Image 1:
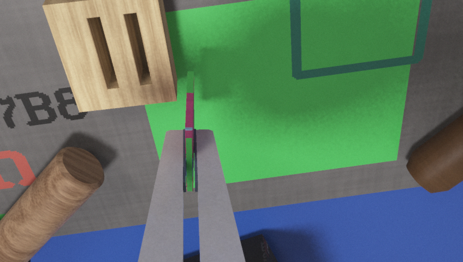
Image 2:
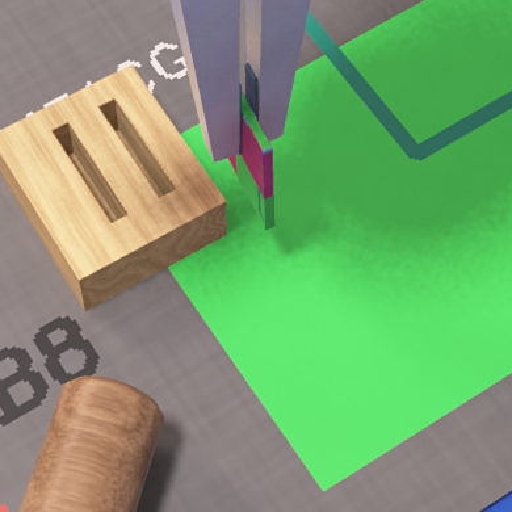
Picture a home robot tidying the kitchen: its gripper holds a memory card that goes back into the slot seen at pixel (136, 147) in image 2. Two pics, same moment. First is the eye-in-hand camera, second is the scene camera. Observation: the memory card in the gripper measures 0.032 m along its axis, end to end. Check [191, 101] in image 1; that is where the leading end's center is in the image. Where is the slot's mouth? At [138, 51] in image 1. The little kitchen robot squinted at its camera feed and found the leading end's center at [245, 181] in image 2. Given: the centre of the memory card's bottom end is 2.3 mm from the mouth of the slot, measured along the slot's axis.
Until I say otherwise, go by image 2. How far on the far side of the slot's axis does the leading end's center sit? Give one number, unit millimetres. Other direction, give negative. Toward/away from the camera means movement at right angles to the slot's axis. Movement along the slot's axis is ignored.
-11.0
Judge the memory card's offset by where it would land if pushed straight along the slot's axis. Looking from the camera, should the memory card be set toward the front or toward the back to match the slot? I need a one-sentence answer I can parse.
It should be set toward the back.
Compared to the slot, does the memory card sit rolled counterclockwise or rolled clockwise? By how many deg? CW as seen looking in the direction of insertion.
7 degrees clockwise
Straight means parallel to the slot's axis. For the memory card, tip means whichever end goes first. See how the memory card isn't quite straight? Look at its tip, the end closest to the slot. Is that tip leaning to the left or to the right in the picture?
Right
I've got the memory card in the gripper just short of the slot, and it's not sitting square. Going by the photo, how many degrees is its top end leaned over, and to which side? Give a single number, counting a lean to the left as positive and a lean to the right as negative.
2°
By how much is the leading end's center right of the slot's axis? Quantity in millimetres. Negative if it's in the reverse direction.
22.0
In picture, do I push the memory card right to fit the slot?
No
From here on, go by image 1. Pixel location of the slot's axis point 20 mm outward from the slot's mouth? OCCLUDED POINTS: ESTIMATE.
[133, 84]
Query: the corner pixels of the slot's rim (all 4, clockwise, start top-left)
[123, 14], [136, 13], [152, 84], [140, 85]
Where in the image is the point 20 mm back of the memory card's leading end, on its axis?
[190, 136]
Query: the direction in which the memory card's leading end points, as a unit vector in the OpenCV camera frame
[-0.05, -0.61, 0.79]
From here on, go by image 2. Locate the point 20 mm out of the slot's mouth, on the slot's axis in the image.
[130, 95]
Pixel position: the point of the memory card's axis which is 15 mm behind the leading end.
[243, 144]
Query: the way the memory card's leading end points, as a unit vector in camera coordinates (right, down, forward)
[0.05, 0.51, 0.86]
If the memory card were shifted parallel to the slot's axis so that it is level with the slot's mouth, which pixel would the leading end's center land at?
[245, 186]
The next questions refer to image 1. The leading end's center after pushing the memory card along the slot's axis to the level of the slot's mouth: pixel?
[191, 97]
